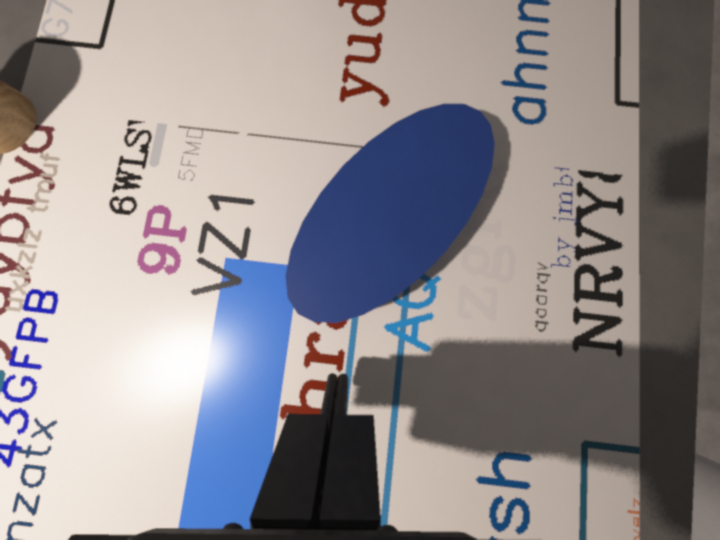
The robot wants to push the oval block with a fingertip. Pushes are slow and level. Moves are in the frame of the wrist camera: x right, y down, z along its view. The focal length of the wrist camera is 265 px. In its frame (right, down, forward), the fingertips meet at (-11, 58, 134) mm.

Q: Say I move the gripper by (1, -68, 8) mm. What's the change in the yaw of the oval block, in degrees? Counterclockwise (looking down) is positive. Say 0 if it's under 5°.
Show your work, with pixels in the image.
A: The push goes from (338, 385) to (340, 252).
In the image, it goes mostly up.
The center of mass is at (391, 213).
The push's line passes left of the center of mass.
Pushing up, left of the center of mass, turns it clockwise.
Answer: -16

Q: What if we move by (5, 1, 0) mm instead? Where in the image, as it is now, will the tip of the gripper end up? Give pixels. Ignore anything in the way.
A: (348, 386)

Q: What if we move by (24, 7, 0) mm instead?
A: (386, 398)

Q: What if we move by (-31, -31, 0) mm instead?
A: (277, 324)
